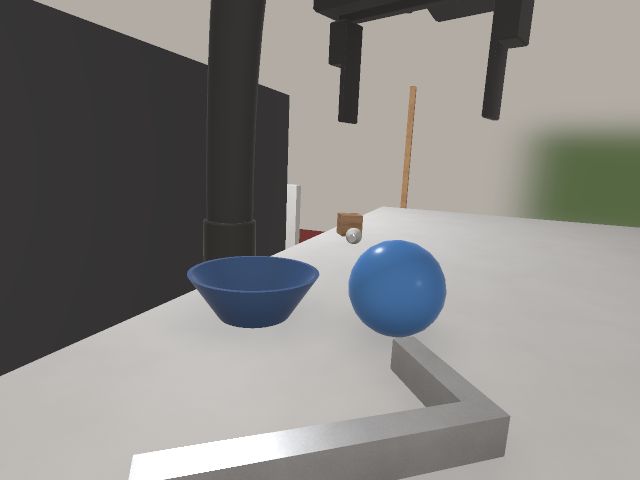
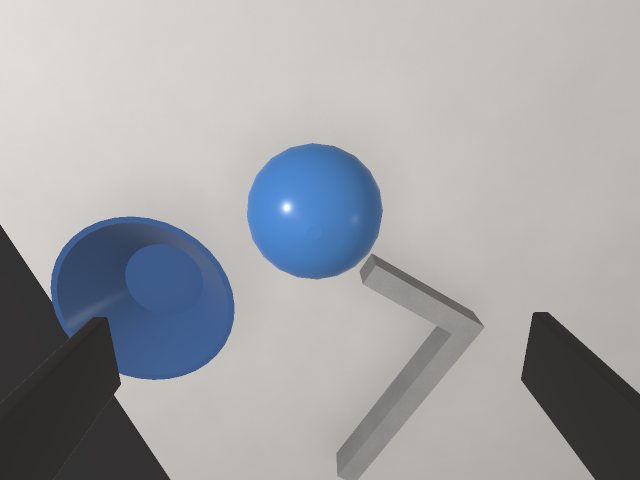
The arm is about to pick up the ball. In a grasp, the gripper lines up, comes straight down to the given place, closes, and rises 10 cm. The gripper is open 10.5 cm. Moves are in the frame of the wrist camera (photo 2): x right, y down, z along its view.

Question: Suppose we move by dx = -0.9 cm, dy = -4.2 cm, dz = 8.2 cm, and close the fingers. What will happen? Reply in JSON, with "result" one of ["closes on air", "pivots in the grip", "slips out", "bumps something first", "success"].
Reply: {"result": "slips out"}

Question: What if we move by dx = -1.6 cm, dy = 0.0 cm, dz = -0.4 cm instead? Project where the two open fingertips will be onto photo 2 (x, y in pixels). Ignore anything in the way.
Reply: [45, 353] and [468, 349]

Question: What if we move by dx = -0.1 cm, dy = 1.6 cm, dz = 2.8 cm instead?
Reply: [158, 376] and [479, 372]
